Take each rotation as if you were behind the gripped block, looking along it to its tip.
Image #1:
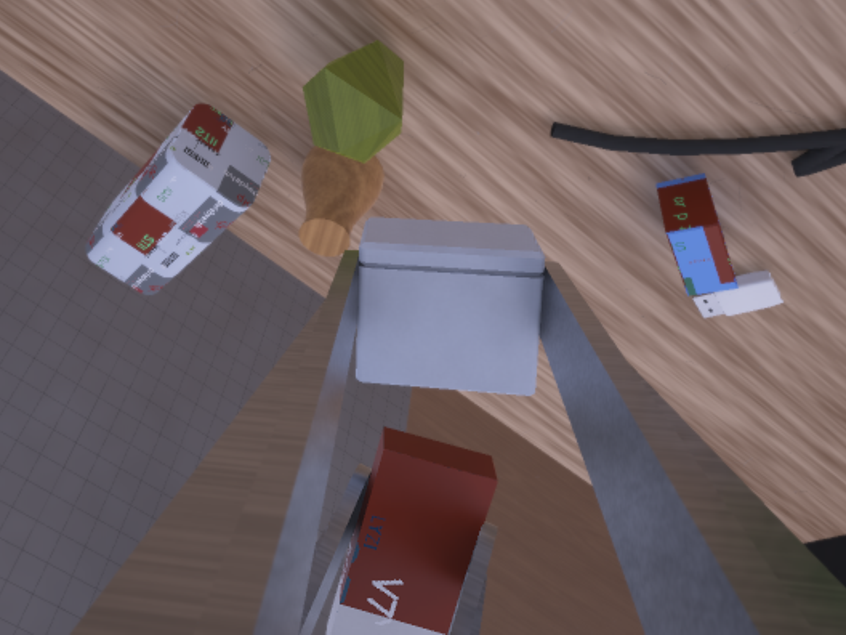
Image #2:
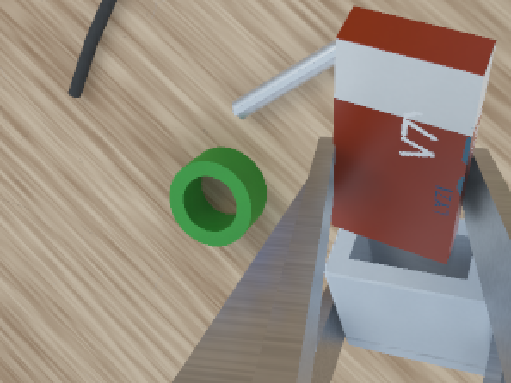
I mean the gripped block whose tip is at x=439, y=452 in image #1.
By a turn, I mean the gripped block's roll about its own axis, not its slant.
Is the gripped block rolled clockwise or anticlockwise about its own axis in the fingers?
Clockwise
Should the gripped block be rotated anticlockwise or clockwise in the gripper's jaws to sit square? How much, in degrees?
16 degrees anticlockwise
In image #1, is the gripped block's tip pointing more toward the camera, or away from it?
Toward
